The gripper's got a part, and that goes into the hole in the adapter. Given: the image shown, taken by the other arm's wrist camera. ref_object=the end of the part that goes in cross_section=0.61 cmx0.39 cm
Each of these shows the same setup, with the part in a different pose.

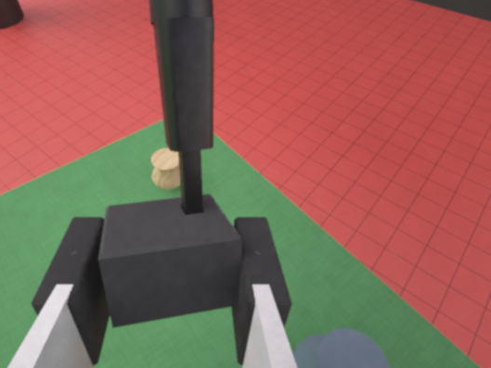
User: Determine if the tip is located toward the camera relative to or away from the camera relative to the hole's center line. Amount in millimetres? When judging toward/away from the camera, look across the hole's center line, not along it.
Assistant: 0.0 mm
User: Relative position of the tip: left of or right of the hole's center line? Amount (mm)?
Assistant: 0.0 mm
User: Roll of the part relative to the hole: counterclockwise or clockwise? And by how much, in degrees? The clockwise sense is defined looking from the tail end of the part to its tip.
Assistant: 0°
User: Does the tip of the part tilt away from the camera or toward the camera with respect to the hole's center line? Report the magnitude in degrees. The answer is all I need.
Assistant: 0°
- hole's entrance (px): (192, 207)
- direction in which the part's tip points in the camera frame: [0.05, 0.91, 0.42]

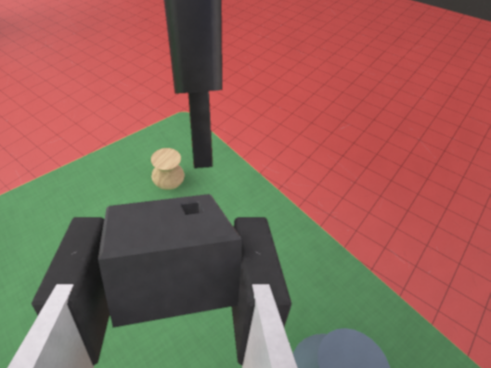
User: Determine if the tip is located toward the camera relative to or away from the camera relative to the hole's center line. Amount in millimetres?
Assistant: toward, 1.8 mm
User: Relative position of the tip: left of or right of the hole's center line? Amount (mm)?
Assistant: right, 2.7 mm
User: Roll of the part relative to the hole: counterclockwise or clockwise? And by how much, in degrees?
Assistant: clockwise, 10°
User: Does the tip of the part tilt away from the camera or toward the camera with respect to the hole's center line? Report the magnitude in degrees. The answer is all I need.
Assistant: toward, 2°
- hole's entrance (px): (192, 207)
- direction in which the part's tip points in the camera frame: [0.07, 0.92, 0.39]

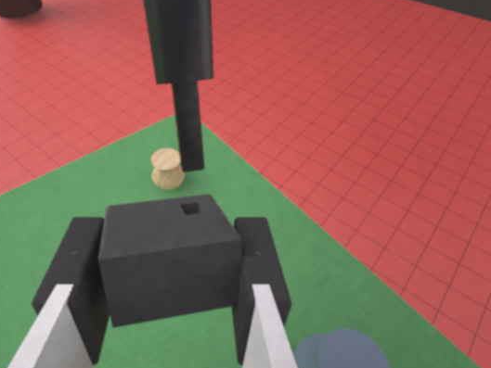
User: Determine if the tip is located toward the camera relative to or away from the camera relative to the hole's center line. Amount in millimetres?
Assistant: toward, 10.4 mm
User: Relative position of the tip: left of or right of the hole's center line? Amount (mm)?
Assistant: right, 0.4 mm
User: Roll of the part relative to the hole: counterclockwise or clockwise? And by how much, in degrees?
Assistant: clockwise, 6°
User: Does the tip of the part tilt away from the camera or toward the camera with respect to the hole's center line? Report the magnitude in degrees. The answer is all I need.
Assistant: 0°
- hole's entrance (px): (192, 207)
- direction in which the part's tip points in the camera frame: [0.09, 0.90, 0.42]

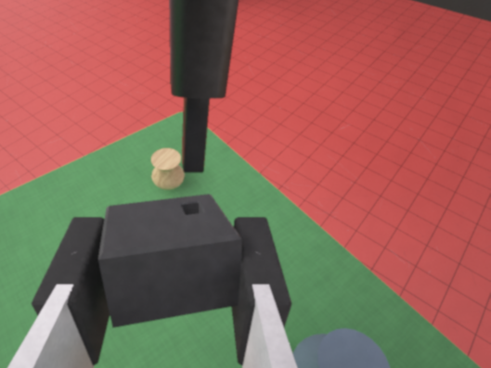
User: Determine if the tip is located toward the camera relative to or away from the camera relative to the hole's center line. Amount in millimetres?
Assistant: toward, 5.8 mm
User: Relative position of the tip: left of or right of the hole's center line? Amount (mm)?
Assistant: right, 0.5 mm
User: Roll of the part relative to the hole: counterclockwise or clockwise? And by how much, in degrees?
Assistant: clockwise, 6°
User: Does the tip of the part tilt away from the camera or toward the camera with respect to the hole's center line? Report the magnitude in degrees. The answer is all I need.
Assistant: away, 10°
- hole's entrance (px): (192, 207)
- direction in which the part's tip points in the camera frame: [-0.06, 0.82, 0.57]

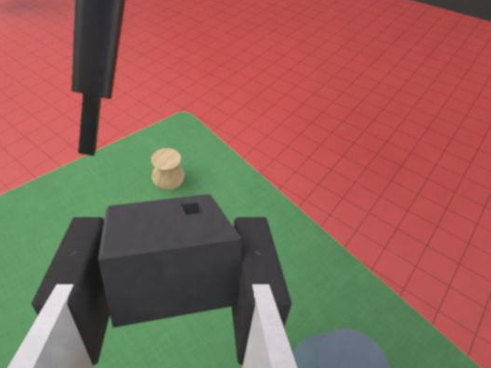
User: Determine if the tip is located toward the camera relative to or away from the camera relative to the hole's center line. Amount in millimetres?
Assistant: away, 18.5 mm
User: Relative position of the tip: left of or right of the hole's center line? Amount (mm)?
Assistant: left, 22.6 mm
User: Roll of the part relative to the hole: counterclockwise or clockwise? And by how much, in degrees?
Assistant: 0°
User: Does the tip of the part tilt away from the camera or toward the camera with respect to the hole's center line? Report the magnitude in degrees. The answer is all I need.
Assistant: 0°
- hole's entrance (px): (192, 207)
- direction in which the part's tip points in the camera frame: [-0.21, 0.91, 0.36]
